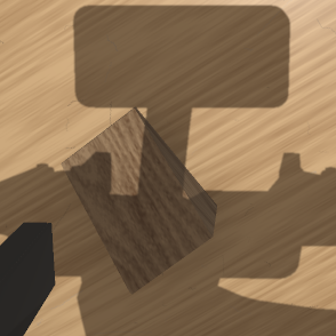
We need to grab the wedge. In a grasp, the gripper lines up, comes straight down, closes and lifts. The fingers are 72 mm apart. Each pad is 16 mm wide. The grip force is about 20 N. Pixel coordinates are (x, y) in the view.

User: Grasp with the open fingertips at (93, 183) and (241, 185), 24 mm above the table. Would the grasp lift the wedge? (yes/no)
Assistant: no
